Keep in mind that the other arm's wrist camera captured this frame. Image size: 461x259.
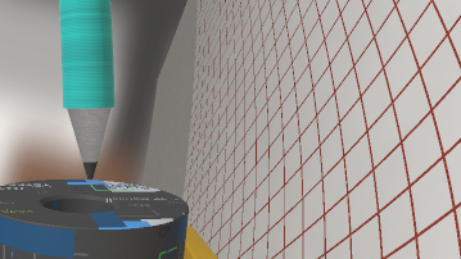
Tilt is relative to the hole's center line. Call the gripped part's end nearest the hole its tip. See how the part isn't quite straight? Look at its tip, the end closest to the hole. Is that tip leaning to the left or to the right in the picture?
Right
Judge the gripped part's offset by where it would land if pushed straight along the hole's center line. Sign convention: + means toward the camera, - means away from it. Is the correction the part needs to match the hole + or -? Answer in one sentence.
The correction is -.
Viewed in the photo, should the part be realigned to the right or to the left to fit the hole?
Left
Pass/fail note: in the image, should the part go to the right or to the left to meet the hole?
To the left
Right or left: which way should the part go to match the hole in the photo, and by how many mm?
Left, 2.6 mm
